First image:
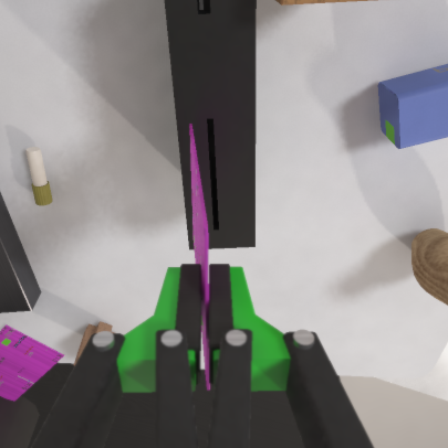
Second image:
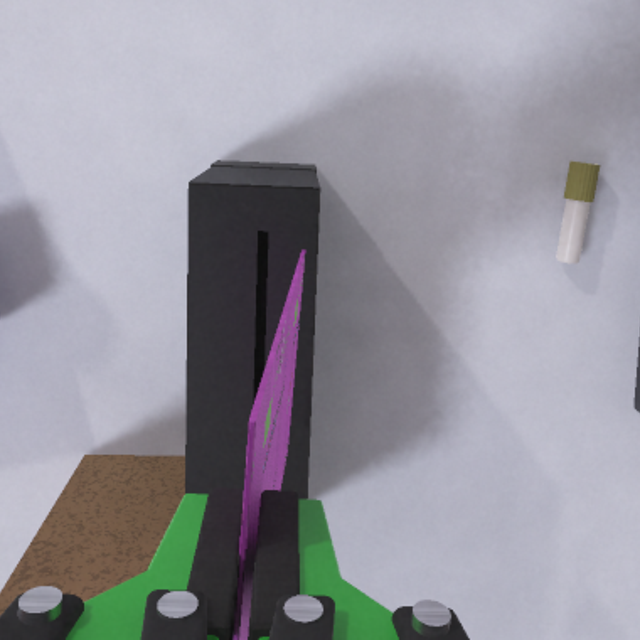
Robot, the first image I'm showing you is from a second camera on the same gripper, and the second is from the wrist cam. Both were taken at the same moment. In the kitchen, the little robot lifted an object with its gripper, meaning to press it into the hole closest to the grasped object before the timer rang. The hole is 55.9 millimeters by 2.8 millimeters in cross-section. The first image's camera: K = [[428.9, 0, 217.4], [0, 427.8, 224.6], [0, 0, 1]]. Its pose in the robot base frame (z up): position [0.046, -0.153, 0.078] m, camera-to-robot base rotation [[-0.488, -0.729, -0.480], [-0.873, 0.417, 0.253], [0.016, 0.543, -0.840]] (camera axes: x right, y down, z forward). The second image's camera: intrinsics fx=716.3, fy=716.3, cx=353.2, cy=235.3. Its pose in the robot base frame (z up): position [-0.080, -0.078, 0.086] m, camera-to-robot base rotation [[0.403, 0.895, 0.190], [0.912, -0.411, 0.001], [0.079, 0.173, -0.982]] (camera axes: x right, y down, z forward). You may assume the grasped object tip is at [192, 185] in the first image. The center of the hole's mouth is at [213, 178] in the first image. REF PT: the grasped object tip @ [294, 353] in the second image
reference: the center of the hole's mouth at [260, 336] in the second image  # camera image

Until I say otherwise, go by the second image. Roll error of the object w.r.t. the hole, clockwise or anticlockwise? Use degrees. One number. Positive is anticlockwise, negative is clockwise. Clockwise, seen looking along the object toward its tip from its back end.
-3
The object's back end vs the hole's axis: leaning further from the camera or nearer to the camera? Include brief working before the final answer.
If it were straight, the object would be seen about 19° from end-on
It's seen about 23° from end-on
Its back end leans 23 - 19 = 4° further from the camera, so its tip points nearer to the camera
=> Further
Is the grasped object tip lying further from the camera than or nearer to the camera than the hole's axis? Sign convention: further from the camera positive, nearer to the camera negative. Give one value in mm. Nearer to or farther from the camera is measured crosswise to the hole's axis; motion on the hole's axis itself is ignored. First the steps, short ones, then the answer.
The second image: tip at [294, 353], hole at [260, 336]
The first image: tip at [192, 185], hole at [213, 178]
Let g be the gap along the axis, d the offset away from the second image's camera, and s the offset to the right in the second image
s ≈ 9.1 mm
In the second image it looks 3.0 mm out along the axis: 0.31 g + 0.95 d - 0.07 s = 3.0
In the first image it looks 2.6 mm out along the axis: 0.45 g - 0.89 d - 0.01 s = 2.6
Solving: g = 8.2 mm, d = 1.1 mm
=> +1.1
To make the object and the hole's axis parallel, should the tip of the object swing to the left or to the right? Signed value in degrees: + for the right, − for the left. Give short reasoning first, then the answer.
Tip at [294, 353]
50 mm back along its center line: [270, 459]
If it were straight, that would be at [294, 444]
The difference has a component of 21.9 px to the left
At about 5.46 px/mm, that's 21.9 / 5.46 = 4.0 mm
Its back end leans asin(4.0 / 50) = 5° that way, so its tip points to the right
=> -5
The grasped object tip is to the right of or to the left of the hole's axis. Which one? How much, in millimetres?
9.1 mm right
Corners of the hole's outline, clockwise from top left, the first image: [206, 118], [213, 118], [219, 230], [213, 230]
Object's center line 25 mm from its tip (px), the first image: [195, 211]
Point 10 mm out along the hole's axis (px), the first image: [213, 189]
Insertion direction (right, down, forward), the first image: [-0.02, -0.54, 0.84]
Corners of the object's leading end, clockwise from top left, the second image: [301, 255], [305, 255], [288, 445], [284, 444]
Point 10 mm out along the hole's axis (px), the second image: [258, 348]
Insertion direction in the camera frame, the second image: [-0.08, -0.17, 0.98]
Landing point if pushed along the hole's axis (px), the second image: [294, 342]
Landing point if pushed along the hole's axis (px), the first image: [193, 176]
